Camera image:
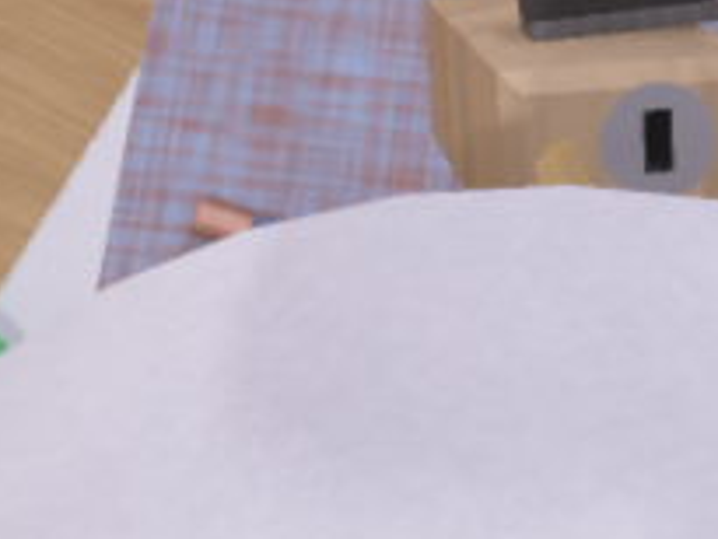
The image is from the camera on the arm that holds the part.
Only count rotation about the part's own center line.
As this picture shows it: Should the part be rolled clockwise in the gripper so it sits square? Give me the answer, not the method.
yes
